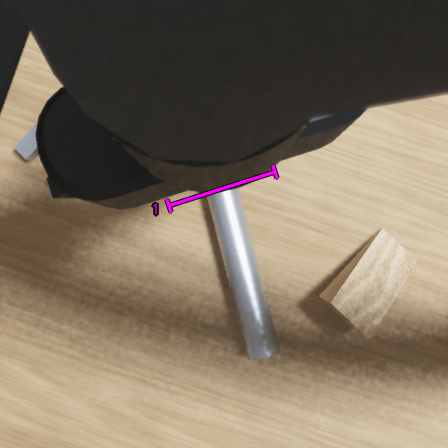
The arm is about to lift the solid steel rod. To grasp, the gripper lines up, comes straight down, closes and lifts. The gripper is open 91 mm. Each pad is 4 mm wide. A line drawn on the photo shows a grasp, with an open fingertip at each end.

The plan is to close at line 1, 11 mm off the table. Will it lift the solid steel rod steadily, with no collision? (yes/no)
no
